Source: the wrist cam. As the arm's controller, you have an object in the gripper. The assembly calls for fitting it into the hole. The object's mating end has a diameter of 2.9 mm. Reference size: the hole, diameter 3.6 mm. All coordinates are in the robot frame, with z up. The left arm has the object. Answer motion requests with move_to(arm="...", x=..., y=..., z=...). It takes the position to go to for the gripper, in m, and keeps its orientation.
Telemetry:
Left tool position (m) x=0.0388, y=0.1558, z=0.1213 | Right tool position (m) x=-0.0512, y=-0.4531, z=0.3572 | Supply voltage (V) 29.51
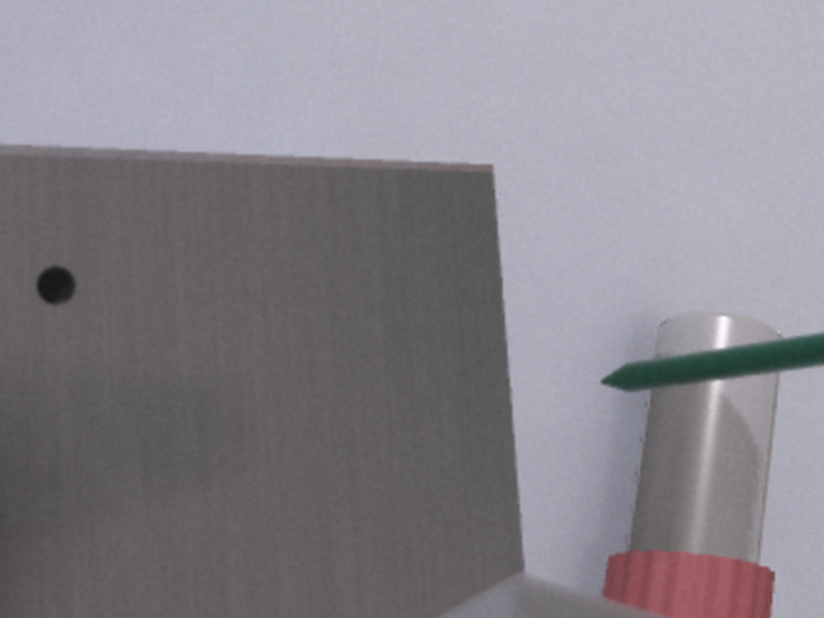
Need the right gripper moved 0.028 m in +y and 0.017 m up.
move_to(arm="right", x=-0.0512, y=-0.4251, z=0.3742)
